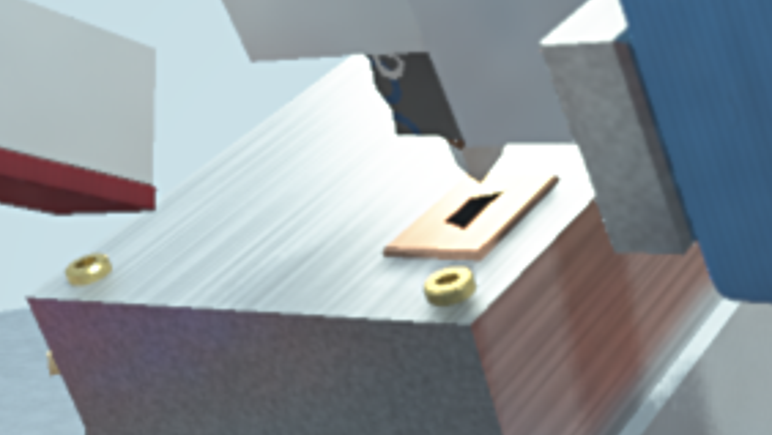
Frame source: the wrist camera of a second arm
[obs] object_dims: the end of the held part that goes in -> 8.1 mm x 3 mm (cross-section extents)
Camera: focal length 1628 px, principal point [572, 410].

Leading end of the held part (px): [485, 169]
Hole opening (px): [471, 209]
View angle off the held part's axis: 58 degrees
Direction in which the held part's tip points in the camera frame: [0.29, 0.70, 0.66]
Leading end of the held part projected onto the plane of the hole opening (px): [494, 199]

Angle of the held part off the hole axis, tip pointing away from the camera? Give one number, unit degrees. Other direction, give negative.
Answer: 10

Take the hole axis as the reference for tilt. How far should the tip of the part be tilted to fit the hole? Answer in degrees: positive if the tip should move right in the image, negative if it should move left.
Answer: -6°

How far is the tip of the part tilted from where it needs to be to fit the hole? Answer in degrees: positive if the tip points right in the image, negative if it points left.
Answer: +6°
